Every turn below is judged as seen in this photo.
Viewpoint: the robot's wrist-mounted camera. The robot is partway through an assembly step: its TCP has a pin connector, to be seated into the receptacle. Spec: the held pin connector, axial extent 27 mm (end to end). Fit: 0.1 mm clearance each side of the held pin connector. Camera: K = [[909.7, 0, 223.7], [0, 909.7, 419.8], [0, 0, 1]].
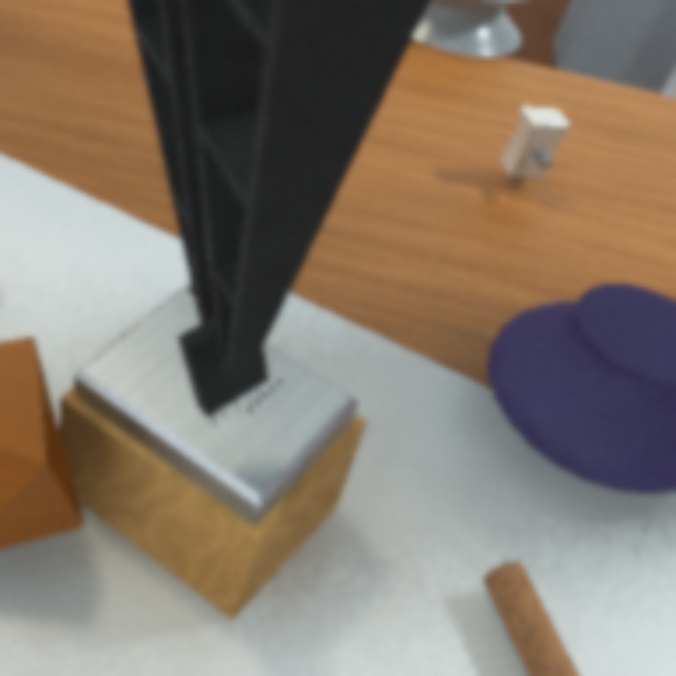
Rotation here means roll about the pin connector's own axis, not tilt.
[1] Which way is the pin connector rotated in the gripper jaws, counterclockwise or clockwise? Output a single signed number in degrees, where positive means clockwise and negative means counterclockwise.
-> -11
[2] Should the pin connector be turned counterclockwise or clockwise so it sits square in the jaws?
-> Clockwise
